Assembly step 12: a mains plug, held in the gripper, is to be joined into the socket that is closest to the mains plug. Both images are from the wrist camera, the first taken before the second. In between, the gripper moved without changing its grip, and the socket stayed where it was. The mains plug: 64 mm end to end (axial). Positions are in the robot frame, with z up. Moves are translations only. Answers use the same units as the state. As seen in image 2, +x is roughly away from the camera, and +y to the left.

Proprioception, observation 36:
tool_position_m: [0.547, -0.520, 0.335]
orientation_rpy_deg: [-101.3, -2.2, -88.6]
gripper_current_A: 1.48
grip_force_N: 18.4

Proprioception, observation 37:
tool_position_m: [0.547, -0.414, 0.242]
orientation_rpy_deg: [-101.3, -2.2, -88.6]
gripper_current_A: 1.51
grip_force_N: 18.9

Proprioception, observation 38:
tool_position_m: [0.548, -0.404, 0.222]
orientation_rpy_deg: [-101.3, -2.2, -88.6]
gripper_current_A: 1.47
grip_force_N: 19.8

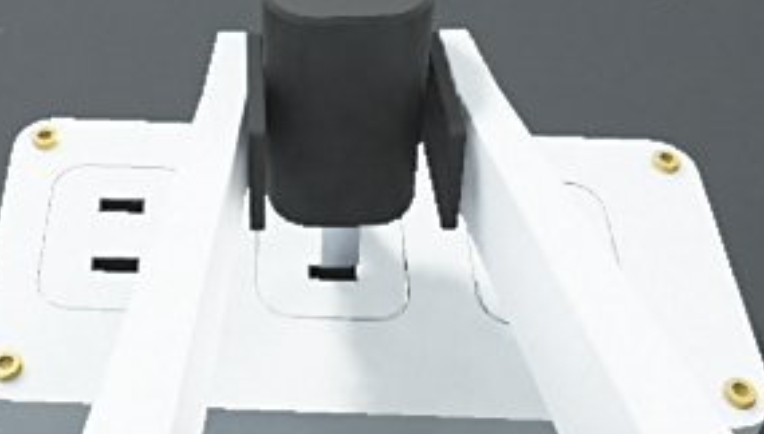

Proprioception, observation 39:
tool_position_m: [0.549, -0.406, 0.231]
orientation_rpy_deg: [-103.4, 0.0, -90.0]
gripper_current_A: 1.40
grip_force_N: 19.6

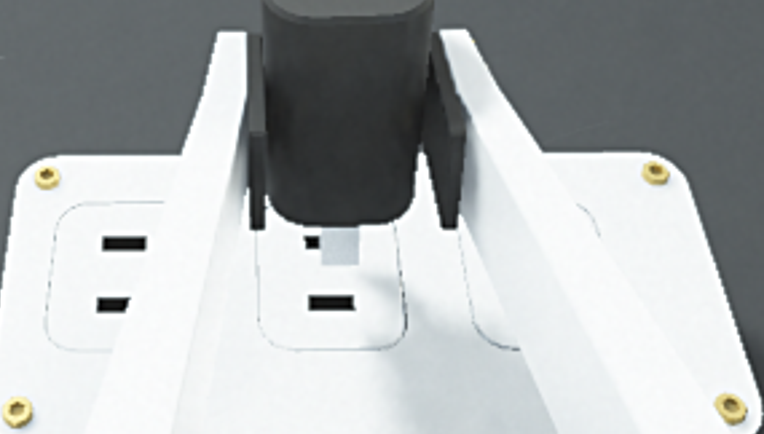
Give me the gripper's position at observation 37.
[0.547, -0.414, 0.242]
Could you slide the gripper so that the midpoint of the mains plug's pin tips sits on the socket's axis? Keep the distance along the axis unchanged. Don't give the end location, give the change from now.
[-0.001, 0.001, 0.000]
